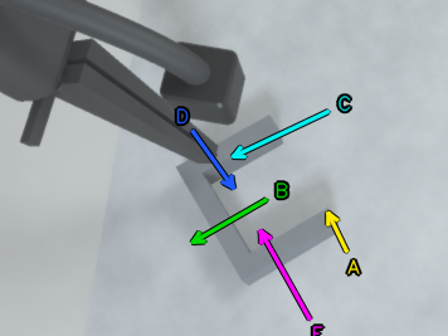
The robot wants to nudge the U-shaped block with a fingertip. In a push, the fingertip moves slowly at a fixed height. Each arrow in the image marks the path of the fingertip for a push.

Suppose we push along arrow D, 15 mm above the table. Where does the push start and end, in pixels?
From (192, 131) to (233, 187)

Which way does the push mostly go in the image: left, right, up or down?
down

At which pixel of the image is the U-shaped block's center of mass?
(247, 207)

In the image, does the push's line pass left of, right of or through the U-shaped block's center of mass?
Through it

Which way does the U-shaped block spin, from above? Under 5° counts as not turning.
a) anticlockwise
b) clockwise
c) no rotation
c
